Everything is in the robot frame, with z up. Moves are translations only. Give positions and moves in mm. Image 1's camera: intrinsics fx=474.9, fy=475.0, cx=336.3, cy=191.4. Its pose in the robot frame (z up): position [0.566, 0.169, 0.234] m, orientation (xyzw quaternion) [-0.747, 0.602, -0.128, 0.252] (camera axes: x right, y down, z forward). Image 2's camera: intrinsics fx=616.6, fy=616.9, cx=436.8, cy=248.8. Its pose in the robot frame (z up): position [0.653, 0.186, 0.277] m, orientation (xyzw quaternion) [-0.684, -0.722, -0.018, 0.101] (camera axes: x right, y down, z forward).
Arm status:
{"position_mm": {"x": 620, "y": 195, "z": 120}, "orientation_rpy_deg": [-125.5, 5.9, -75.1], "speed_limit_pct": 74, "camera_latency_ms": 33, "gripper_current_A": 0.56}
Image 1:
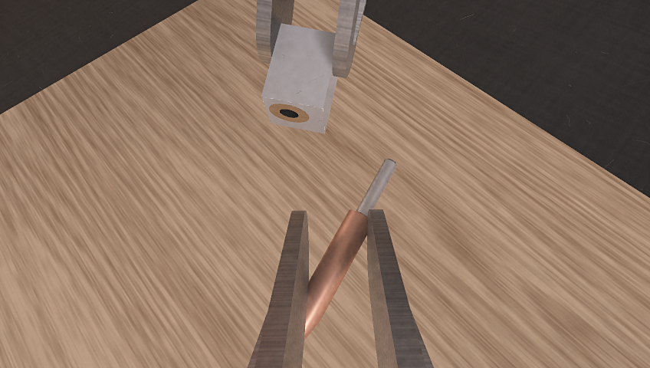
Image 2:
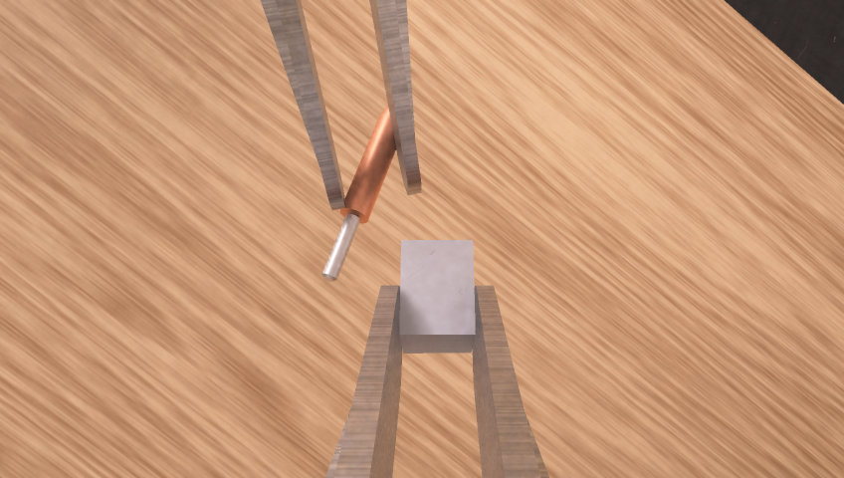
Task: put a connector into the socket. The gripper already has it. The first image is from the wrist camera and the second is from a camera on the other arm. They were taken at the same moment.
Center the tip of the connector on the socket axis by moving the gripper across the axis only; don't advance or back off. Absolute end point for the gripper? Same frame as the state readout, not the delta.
{"x": 614, "y": 219, "z": 142}
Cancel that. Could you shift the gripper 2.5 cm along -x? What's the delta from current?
{"x": -25, "y": 0, "z": 0}
